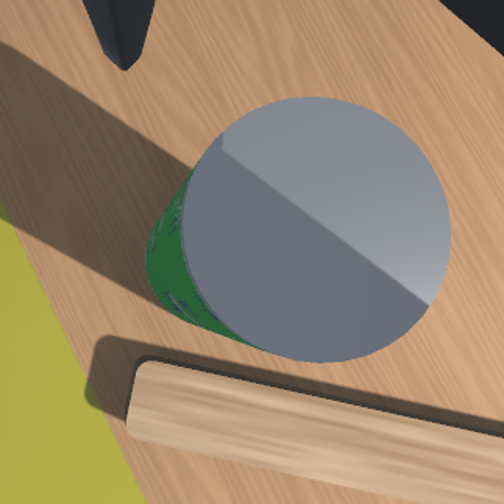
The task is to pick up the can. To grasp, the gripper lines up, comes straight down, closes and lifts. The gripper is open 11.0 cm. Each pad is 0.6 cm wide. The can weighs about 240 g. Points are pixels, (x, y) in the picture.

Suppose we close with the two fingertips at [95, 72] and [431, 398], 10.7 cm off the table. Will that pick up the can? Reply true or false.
true
